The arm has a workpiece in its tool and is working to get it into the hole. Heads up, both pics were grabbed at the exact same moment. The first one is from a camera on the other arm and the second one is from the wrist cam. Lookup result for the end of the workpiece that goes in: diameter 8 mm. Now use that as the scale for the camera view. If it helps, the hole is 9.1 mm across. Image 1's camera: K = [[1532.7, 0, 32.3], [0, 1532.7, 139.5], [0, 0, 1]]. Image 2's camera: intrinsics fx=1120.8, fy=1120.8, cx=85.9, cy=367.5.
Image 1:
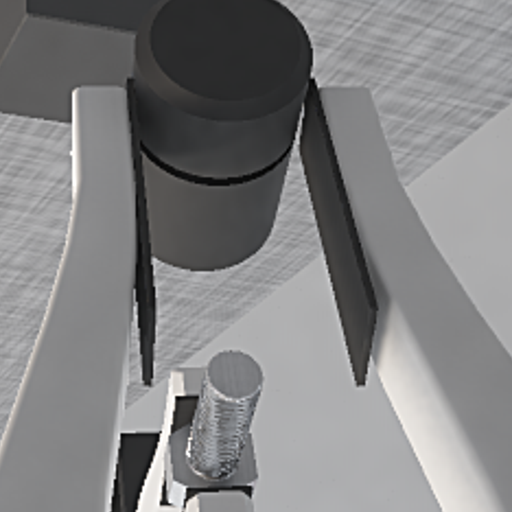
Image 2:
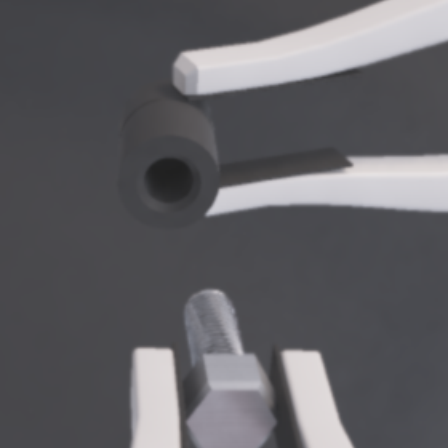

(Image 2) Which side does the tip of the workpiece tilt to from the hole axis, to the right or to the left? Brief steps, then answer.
Tip at [208, 310]
30 mm back along its center line: [230, 416]
If it were straight, that would be at [218, 421]
The difference has a component of 11.8 px to the right
At about 7.23 px/mm, that's 11.8 / 7.23 = 1.6 mm
Its tail end leans asin(1.6 / 30) = 3° that way, so its tip points to the left
Final answer: Left
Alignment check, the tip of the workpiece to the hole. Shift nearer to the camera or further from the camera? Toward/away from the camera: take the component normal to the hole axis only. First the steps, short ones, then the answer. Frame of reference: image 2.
Image 2: tip at [208, 310], hole at [168, 183]
Image 1: tip at [234, 374], hole at [197, 204]
Let g be the gap along the axis, d the offset away from image 2's camera, and s the offset to the right in image 2
s ≈ 5.2 mm
In image 2 it looks 20.6 mm out along the axis: 0.41 g + 0.91 d - 0.03 s = 20.6
In image 1 it looks 21.7 mm out along the axis: 0.56 g - 0.1 d + 0.82 s = 21.7
Solving: g = 32.6 mm, d = 8.1 mm
Final answer: Nearer
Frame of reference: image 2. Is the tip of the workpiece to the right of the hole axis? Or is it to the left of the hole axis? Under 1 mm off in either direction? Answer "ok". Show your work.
Tip at [208, 310], hole at [168, 183]
Gap along the axis ≈ 32.4 mm
Pushed straight in, it lands at [199, 221]
Its miss has a component of 28.2 px to the right
Scale that way ≈ 5.46 px/mm
Offset = 28.2 / 5.46 = 5.2 mm
Final answer: Right
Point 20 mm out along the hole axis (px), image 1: [183, 289]
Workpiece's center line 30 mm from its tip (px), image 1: [207, 476]
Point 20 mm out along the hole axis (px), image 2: [171, 233]
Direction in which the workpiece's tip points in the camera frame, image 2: [-0.01, -0.53, 0.85]
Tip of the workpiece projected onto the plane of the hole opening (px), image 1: [265, 246]
